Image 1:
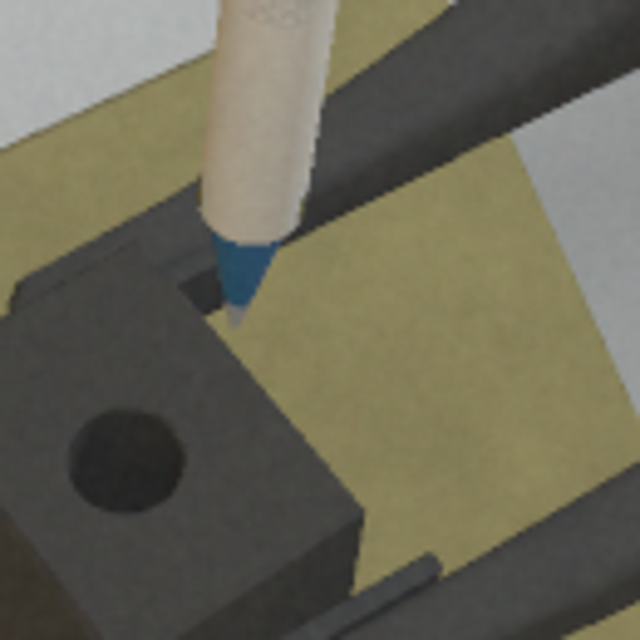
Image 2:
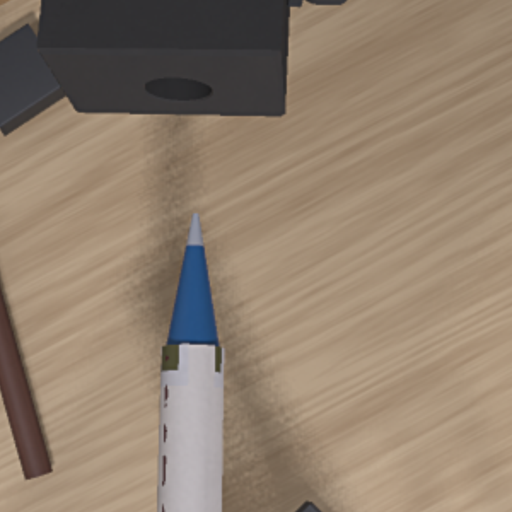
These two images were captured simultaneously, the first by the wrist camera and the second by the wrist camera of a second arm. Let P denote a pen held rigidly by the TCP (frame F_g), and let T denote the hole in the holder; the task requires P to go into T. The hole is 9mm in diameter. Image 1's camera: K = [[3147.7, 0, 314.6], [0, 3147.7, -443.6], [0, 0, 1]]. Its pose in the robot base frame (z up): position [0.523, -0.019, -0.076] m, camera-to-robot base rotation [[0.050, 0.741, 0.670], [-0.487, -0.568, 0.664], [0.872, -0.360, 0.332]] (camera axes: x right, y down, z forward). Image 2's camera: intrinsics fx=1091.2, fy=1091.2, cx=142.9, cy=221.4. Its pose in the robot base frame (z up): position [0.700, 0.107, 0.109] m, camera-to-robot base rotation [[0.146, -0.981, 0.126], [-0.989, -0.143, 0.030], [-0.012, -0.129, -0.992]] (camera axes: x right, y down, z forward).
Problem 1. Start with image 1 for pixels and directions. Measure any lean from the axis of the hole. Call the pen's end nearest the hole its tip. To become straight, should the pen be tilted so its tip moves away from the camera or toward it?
It should be tilted so its tip moves toward the camera.
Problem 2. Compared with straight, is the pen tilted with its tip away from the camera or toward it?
It's tilted with its tip away from the camera.
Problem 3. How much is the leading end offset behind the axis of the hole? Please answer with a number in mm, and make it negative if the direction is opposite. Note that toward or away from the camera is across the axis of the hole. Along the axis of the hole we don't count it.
+0.8
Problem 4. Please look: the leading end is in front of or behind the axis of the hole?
behind
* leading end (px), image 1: (234, 324)
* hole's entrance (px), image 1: (125, 459)
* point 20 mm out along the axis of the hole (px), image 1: (134, 312)
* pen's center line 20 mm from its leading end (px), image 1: (255, 170)
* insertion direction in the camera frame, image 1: [-0.08, 0.73, 0.68]
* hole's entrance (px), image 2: (177, 90)
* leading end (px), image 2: (195, 213)
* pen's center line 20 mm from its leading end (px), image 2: (192, 376)
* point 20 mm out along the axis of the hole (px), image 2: (168, 236)
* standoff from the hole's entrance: 18.4 mm
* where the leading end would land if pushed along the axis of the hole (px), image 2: (204, 74)
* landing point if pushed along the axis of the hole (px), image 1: (220, 457)
